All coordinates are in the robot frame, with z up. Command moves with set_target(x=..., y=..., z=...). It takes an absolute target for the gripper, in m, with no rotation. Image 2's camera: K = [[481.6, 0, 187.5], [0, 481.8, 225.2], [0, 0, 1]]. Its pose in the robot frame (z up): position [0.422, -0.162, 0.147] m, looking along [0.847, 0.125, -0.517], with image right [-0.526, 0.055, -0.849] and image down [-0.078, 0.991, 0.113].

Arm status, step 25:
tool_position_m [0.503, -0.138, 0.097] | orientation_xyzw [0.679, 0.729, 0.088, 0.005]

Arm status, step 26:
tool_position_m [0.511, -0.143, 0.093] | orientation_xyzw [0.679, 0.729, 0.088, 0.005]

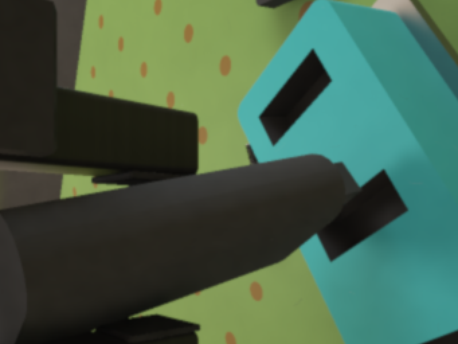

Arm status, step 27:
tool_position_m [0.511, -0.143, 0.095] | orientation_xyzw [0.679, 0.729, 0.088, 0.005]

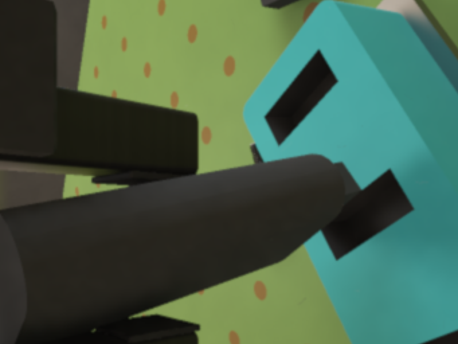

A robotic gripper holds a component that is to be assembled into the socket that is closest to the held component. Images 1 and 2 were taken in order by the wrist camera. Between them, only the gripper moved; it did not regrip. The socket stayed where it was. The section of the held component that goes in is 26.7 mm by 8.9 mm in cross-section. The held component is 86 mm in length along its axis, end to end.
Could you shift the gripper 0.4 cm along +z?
set_target(x=0.511, y=-0.143, z=0.099)
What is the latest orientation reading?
[0.679, 0.729, 0.088, 0.005]
